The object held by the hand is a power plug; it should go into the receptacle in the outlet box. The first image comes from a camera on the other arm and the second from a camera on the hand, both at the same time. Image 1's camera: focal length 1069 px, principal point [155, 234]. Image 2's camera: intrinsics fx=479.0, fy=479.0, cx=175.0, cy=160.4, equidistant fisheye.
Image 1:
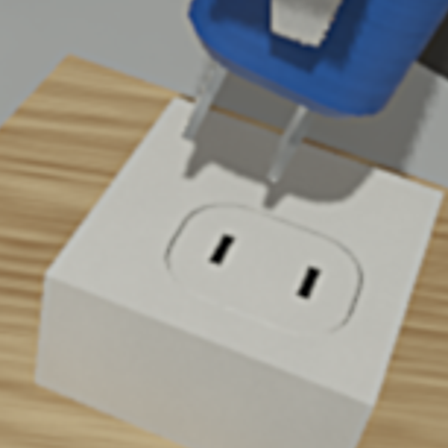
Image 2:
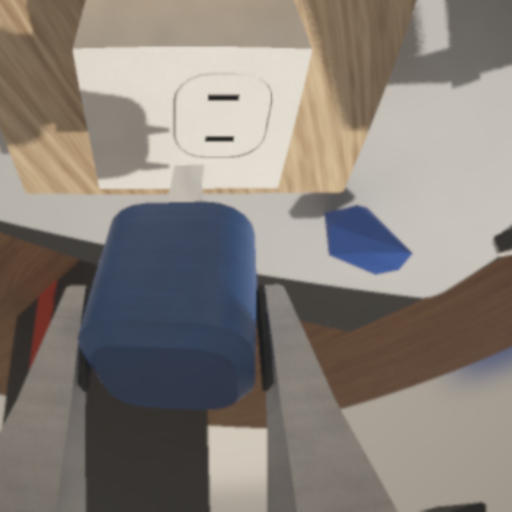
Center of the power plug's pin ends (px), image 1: [231, 149]
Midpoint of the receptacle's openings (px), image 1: [265, 265]
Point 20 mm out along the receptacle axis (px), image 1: [298, 151]
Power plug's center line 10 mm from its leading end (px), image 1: [263, 91]
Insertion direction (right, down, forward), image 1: [-0.14, 0.73, 0.67]
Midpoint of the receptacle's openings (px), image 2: [221, 119]
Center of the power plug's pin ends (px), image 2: [193, 189]
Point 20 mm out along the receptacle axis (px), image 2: [228, 192]
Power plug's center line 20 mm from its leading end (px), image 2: [184, 259]
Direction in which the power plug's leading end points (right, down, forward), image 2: [0.11, -0.61, 0.78]
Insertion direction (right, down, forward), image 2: [-0.01, -0.76, 0.64]
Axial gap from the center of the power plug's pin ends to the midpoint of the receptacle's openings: 12.0 mm
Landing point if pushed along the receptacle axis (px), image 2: [191, 148]
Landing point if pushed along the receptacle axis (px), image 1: [215, 214]
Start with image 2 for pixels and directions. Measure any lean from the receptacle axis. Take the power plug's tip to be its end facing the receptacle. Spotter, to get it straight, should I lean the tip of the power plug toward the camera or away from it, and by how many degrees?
Toward the camera, 12.5°
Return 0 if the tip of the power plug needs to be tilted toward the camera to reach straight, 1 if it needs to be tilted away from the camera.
0
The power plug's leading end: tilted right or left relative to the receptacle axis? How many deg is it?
5.8° right
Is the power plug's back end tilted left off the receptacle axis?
Yes
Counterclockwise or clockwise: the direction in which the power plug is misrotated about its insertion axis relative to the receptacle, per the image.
counterclockwise
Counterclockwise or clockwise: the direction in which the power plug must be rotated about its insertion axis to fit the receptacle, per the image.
clockwise
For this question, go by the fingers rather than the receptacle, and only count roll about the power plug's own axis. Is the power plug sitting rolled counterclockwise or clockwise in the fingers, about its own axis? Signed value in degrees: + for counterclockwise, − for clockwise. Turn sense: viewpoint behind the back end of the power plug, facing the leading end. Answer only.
8.1
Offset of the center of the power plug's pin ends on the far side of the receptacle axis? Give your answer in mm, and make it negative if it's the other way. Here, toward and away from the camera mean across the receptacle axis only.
9.0
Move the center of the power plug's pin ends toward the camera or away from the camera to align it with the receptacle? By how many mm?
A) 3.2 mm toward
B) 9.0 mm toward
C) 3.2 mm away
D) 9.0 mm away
B
